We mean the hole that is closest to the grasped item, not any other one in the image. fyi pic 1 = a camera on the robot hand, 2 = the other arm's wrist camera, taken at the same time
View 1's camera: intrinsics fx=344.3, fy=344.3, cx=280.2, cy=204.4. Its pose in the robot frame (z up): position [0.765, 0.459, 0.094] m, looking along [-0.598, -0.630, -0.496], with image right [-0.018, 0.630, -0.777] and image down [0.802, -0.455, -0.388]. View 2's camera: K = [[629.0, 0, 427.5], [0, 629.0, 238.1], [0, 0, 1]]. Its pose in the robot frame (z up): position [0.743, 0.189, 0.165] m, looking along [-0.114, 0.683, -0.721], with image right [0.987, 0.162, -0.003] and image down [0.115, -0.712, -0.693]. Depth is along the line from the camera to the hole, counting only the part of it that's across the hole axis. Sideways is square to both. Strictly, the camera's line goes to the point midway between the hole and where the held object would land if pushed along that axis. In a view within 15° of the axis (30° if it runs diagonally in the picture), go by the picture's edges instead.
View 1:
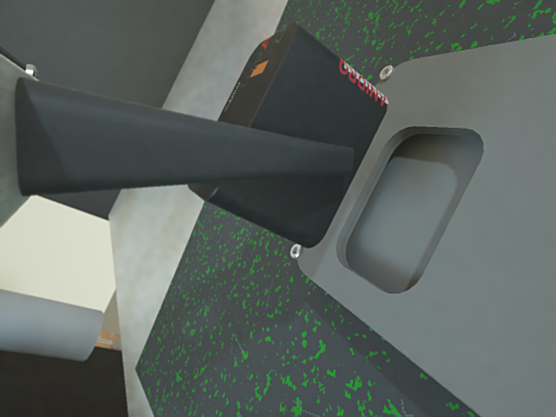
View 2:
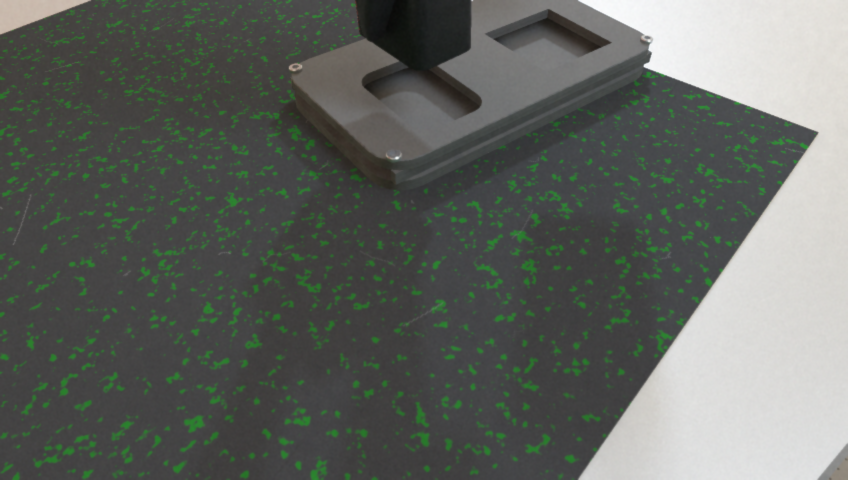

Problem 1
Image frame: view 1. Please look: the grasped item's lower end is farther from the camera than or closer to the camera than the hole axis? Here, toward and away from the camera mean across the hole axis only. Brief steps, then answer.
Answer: View 1: leading end at (325, 168), hole at (399, 202)
View 2: leading end at (413, 39), hole at (420, 91)
Let g be the gap along the axis, d the offset away from view 1's camera, and s the offset downward in view 1
s ≈ 3.1 mm
In view 1 it looks 21.2 mm out along the axis: 0.69 g + 0.72 d - 0.01 s = 21.2
In view 2 it looks 19.7 mm out along the axis: 0.84 g - 0.23 d - 0.49 s = 19.7
Solving: g = 26.4 mm, d = 4.2 mm
Final answer: Farther
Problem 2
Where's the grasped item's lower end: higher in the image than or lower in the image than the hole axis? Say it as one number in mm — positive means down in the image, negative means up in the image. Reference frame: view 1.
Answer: 3.1
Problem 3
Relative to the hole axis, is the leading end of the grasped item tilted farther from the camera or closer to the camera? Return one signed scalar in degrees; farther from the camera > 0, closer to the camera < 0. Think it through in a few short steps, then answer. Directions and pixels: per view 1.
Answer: If it were straight, the grasped item would be seen about 57° from end-on
It's seen about 59° from end-on
Its tail end leans 59 - 57 = 2° farther from the camera, so its leading end points closer to the camera
Final answer: -2
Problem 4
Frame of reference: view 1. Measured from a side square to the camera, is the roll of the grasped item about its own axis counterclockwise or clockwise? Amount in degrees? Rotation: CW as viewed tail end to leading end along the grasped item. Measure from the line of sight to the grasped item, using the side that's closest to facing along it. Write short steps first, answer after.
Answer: Across its leading end, its midline runs from (290, 238) to (359, 99)
Square to the camera, that would run from (283, 232) to (369, 99)
So it's rolled about 12° counterclockwise
Final answer: Counterclockwise, 12 degrees
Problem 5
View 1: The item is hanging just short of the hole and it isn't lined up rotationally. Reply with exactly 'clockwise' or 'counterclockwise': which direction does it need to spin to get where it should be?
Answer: clockwise
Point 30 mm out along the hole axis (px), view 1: (328, 156)
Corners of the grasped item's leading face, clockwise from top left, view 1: (331, 102), (396, 94), (316, 254), (269, 225)
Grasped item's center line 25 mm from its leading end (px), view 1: (249, 120)
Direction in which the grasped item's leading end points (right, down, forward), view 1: [0.79, 0.41, 0.46]
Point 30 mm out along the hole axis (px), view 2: (419, 25)
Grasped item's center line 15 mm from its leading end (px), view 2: (411, 2)
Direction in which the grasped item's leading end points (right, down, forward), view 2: [0.04, 0.68, 0.73]
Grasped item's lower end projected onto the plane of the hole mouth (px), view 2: (415, 97)
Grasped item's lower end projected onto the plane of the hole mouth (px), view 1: (385, 205)
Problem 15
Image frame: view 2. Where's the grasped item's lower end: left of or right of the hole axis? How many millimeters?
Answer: Left, 2.4 mm
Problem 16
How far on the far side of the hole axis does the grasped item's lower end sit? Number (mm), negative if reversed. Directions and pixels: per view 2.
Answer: -4.5
